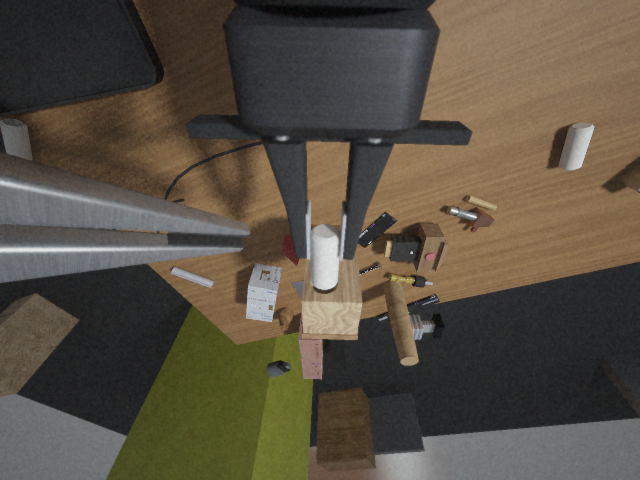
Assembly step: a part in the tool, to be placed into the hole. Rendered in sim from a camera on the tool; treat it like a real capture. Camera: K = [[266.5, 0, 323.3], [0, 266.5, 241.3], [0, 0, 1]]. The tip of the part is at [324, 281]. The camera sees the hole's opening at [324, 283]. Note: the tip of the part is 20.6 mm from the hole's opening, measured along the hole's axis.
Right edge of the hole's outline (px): [336, 283]
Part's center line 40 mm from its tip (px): [325, 232]
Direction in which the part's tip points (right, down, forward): [-0.02, 0.78, 0.63]
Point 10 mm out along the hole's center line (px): [324, 274]
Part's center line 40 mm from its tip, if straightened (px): [325, 232]
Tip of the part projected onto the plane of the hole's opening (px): [323, 301]
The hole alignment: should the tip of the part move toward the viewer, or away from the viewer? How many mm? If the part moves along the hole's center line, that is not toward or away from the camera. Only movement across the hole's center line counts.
Away, 16.8 mm
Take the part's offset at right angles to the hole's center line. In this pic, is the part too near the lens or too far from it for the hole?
Too near
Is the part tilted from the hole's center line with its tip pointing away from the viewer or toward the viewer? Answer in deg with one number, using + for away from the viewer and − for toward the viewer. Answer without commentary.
0
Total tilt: 0°
